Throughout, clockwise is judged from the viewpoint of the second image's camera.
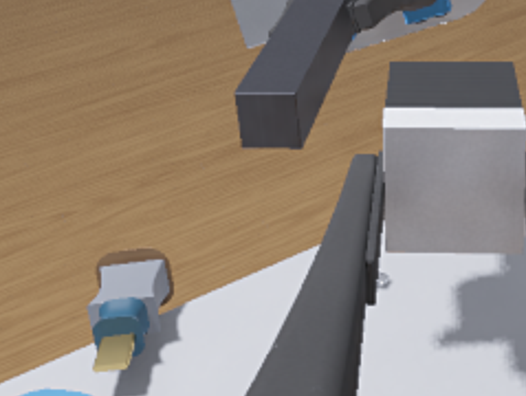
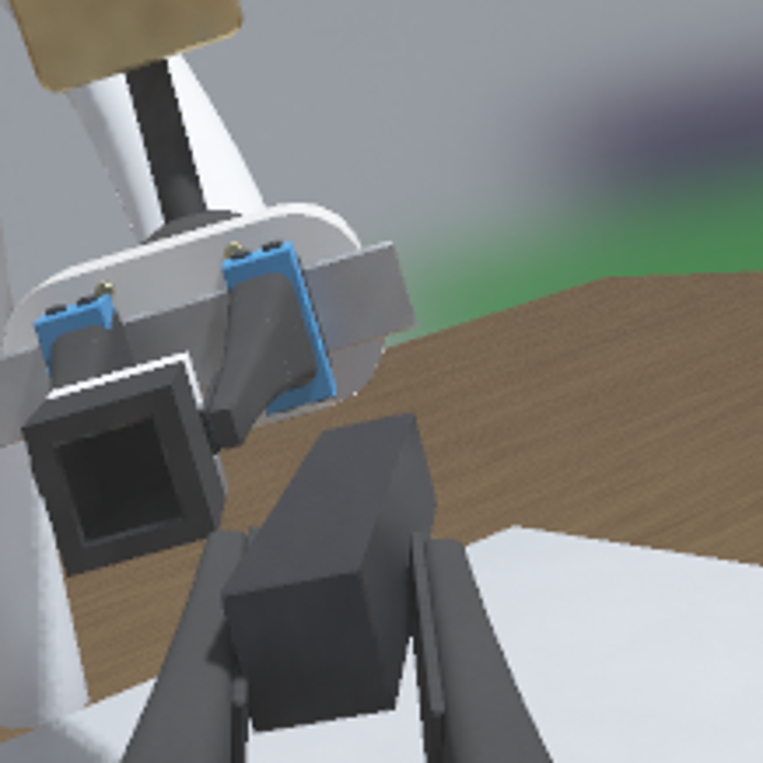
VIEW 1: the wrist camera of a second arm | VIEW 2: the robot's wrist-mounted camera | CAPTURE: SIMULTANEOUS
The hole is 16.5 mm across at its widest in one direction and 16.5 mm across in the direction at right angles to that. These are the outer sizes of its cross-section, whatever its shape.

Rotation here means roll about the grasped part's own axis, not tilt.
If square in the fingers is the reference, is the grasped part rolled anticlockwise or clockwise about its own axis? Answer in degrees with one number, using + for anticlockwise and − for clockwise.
+15.0
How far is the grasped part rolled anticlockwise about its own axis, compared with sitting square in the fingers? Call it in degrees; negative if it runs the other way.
+15.0
